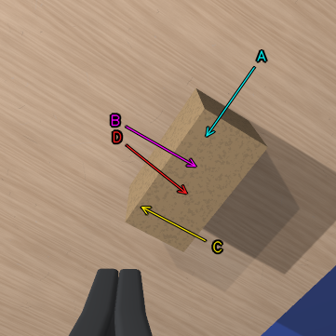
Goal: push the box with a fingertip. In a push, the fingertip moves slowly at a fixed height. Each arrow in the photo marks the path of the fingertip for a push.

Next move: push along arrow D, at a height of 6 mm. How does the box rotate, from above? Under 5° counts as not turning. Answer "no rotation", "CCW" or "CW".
CCW
